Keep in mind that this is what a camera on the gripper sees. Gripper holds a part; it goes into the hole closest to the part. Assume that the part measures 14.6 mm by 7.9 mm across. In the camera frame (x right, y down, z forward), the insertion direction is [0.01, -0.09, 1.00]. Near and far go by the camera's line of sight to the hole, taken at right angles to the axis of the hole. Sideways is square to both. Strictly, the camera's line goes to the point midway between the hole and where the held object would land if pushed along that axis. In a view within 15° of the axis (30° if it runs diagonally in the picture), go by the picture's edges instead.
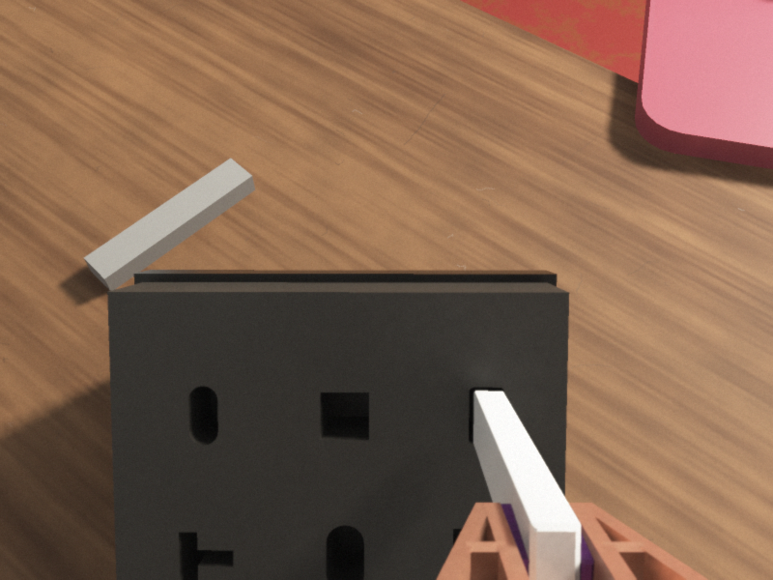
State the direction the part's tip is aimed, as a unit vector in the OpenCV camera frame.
[0.01, -0.09, 1.00]
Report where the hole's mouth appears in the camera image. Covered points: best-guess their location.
(486, 416)
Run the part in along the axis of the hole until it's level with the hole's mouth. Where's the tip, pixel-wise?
(486, 413)
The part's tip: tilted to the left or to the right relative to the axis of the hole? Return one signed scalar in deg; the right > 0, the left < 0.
+0.2
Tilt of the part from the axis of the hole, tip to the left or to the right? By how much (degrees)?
Right, 0.2 deg
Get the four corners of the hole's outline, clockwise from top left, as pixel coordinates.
(469, 387), (504, 387), (503, 446), (468, 445)
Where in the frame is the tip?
(487, 417)
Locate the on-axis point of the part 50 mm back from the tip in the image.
(514, 476)
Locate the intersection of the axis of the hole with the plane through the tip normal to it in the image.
(488, 420)
